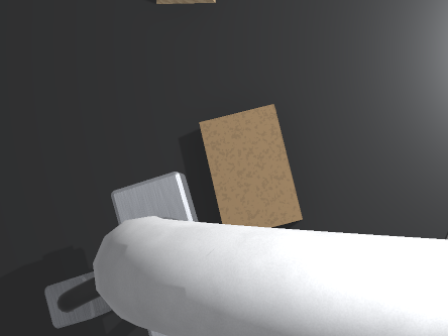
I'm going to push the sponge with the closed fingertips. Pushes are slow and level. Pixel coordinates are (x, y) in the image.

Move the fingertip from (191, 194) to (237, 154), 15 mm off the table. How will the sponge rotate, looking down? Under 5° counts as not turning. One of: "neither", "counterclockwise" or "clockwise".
clockwise
